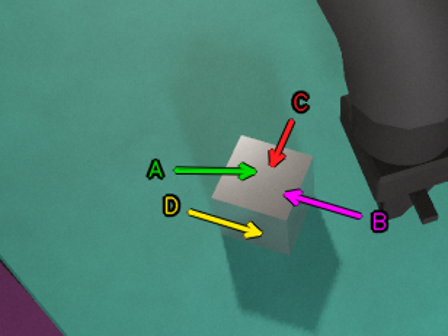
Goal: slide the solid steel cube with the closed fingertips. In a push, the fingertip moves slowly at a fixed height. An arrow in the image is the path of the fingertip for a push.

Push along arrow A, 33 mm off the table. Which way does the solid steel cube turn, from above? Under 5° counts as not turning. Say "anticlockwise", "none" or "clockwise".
clockwise
